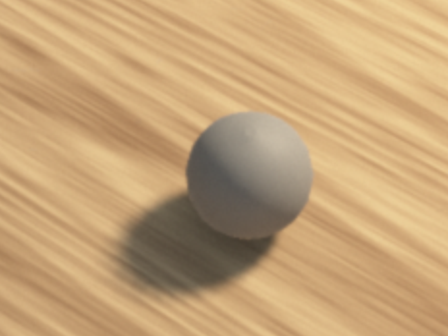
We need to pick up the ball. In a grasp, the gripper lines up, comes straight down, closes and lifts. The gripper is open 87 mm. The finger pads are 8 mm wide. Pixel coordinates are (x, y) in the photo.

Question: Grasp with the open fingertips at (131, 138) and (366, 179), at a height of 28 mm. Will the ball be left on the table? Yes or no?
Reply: No
